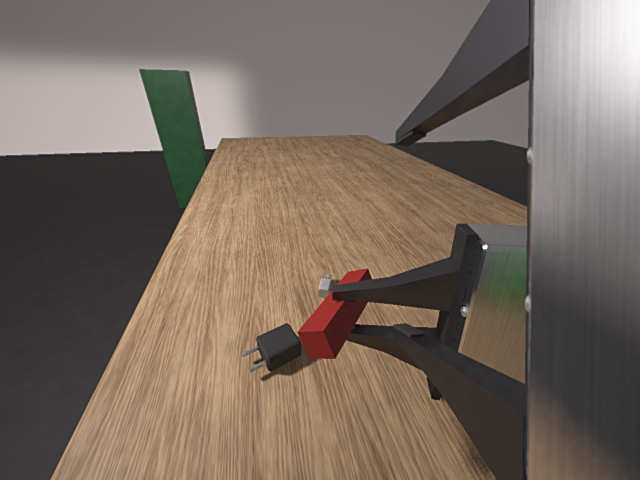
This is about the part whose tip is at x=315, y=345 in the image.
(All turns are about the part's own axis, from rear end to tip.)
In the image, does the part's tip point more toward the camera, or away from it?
toward
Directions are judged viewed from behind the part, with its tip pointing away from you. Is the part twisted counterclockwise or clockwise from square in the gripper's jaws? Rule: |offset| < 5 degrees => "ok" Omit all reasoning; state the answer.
clockwise
